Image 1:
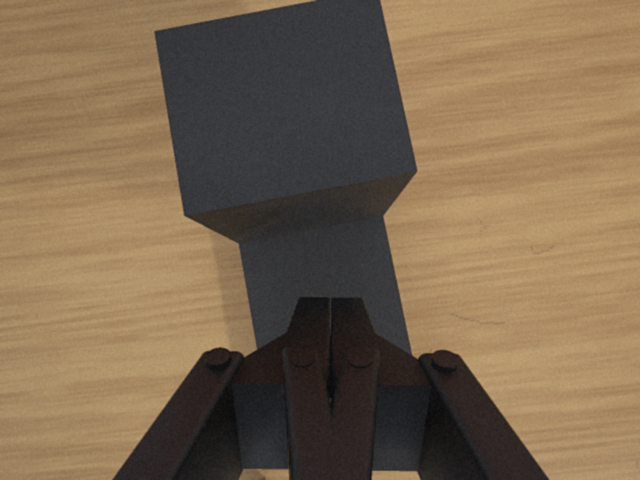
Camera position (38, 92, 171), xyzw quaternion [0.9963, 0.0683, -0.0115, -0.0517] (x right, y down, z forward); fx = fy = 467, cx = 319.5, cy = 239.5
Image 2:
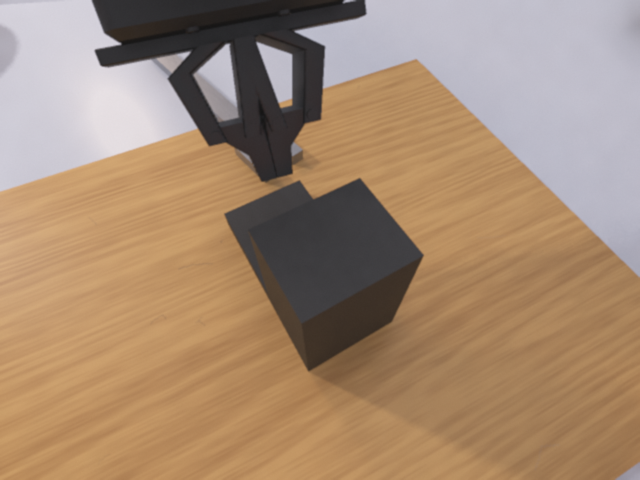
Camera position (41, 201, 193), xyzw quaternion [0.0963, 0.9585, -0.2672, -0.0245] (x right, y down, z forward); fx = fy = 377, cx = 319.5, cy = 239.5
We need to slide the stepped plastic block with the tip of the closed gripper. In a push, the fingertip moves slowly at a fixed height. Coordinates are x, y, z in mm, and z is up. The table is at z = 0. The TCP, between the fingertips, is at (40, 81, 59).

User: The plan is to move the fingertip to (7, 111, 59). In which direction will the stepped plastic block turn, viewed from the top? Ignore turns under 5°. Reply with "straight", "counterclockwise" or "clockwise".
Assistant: clockwise

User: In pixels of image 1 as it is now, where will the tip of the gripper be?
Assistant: (214, 196)

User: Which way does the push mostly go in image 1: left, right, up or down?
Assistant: up

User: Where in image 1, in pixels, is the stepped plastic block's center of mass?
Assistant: (301, 183)
